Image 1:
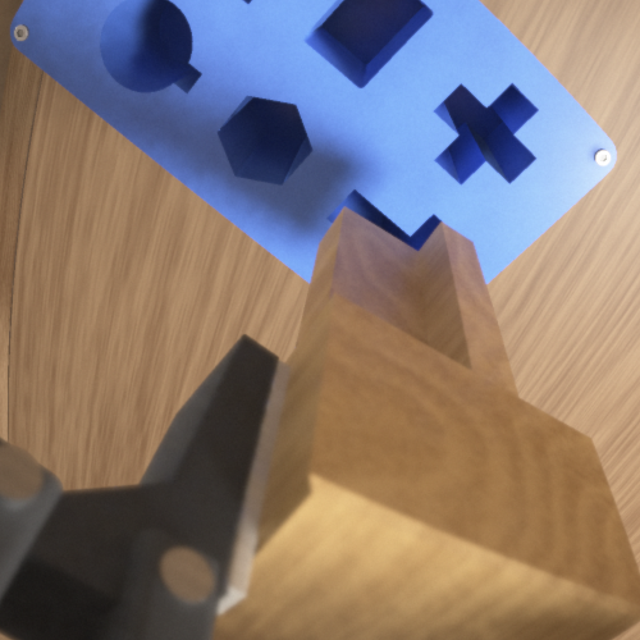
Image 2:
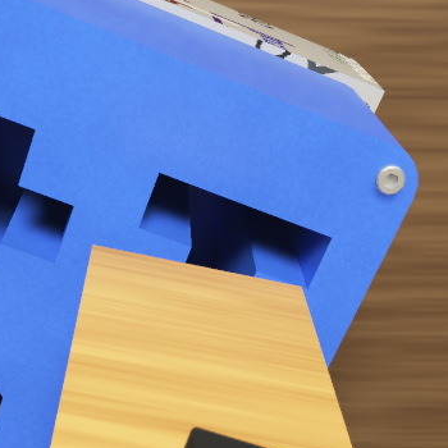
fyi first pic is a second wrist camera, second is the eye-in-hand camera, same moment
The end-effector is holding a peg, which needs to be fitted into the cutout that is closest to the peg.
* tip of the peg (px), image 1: (385, 257)
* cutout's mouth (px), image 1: (381, 238)
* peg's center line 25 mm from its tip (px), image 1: (385, 305)
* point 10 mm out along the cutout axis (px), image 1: (381, 252)
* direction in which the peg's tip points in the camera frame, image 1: [0.00, -0.48, 0.88]
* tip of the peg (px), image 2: (175, 360)
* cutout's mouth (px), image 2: (211, 288)
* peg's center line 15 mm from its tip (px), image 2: (176, 404)
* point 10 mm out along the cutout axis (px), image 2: (214, 308)
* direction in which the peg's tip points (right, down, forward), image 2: [0.00, -0.48, 0.88]
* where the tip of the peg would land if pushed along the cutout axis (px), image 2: (174, 295)
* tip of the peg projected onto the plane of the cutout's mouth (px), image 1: (385, 217)
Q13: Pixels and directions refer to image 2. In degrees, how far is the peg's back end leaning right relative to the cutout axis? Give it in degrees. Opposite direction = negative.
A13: 0
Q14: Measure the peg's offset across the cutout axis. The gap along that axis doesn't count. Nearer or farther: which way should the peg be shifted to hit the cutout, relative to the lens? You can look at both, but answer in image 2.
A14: Nearer
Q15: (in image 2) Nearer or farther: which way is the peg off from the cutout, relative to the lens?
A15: Farther
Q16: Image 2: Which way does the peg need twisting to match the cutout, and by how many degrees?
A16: Clockwise, 9°
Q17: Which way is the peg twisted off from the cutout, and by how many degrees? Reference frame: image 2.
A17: Counterclockwise, 9°
